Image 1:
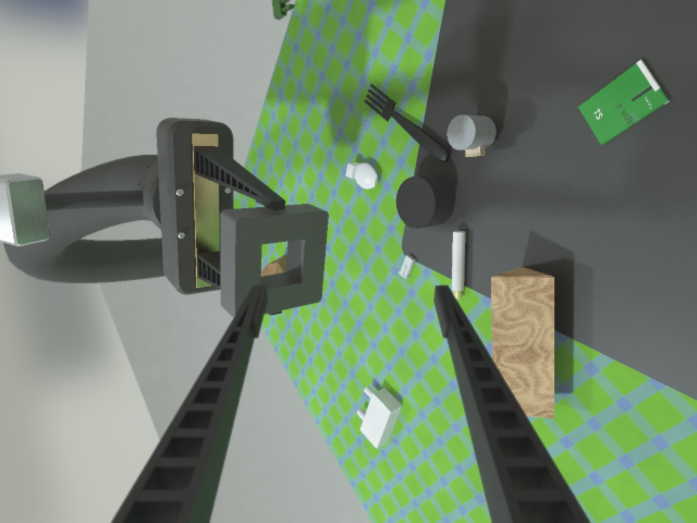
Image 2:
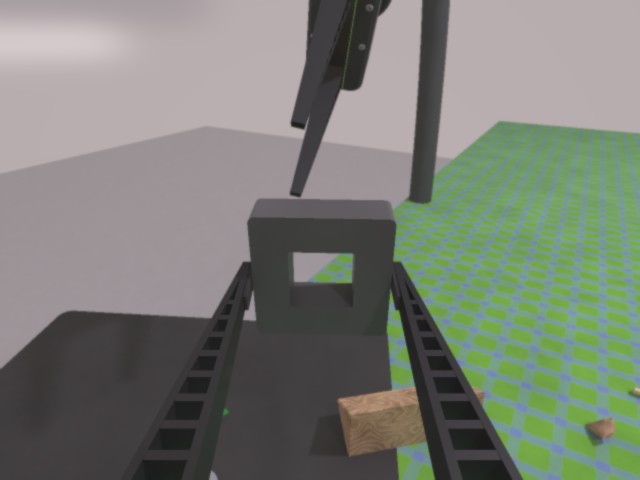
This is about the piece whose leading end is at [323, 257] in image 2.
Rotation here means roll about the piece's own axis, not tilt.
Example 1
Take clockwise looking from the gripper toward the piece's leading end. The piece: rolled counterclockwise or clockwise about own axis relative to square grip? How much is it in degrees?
0.0 degrees
